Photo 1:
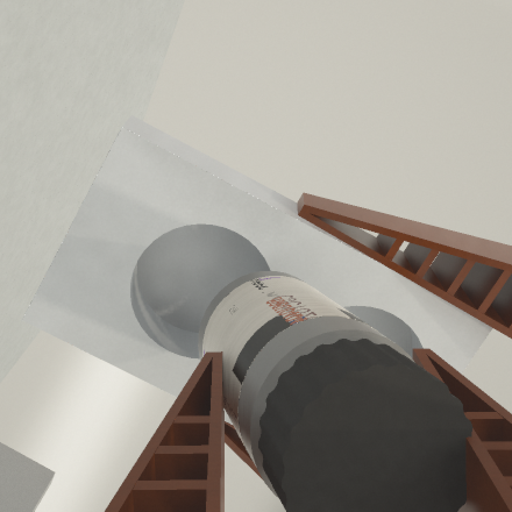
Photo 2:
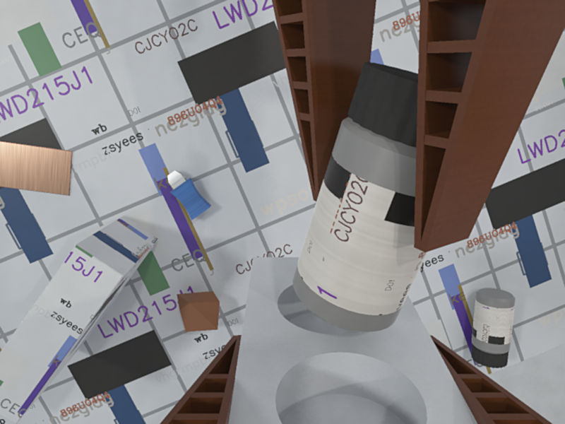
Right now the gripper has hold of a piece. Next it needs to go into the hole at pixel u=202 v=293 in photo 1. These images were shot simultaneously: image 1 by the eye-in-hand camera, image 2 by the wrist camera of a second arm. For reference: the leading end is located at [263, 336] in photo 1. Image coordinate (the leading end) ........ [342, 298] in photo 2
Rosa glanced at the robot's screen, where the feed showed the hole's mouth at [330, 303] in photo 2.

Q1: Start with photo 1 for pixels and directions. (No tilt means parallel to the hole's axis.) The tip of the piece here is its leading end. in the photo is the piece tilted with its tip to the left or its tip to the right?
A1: left

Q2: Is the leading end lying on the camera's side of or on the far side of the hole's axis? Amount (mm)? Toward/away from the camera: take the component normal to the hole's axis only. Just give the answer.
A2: far side, 6.1 mm

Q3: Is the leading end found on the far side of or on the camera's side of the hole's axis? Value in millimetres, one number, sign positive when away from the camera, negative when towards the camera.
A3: 6.1

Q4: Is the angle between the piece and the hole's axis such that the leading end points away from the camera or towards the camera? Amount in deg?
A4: away, 9 deg

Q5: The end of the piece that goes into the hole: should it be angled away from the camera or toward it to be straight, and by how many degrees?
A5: Toward the camera, 9°
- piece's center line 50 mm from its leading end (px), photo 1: [349, 431]
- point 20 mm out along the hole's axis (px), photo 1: [198, 331]
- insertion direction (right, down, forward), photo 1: [0.02, -0.22, 0.98]
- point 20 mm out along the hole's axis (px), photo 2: [332, 246]
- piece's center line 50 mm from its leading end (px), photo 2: [408, 129]
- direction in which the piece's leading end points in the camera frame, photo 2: [-0.24, 0.87, 0.42]
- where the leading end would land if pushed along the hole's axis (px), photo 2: [341, 330]
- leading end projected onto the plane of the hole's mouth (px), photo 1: [261, 316]

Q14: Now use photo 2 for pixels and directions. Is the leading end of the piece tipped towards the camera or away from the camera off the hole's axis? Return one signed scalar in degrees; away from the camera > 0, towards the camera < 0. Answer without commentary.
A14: 4
